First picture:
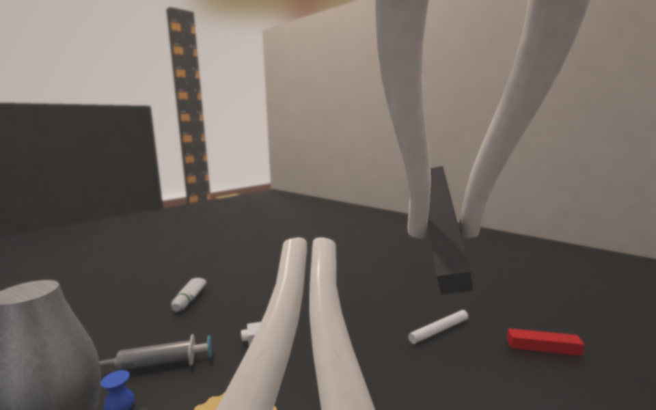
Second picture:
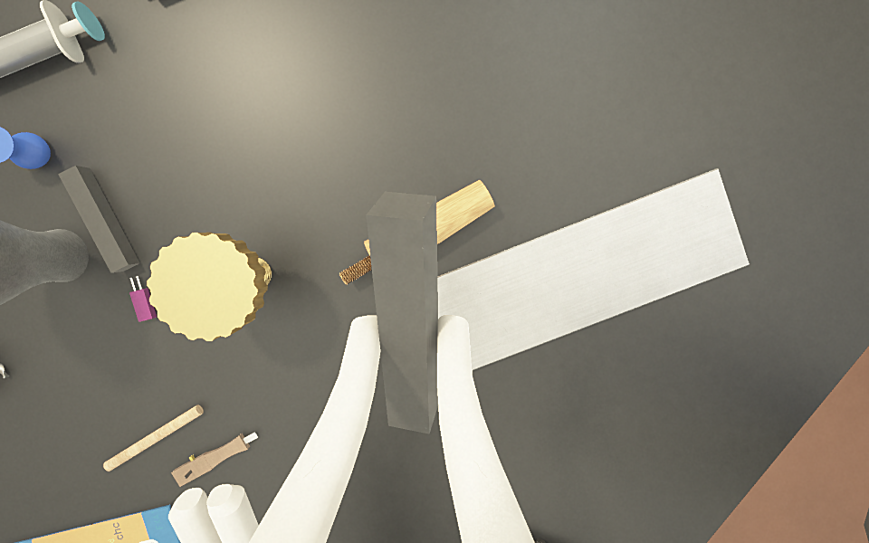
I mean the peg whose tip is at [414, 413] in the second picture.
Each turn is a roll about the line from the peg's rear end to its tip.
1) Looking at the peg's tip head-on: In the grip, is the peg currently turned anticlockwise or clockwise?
anticlockwise

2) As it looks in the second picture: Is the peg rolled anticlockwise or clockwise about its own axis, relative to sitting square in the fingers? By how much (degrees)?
clockwise, 13.3°

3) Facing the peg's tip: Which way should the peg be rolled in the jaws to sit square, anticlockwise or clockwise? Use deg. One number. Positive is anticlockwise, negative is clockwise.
-13.3

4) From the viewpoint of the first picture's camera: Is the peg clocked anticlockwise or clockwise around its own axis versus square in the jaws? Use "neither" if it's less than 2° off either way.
anticlockwise
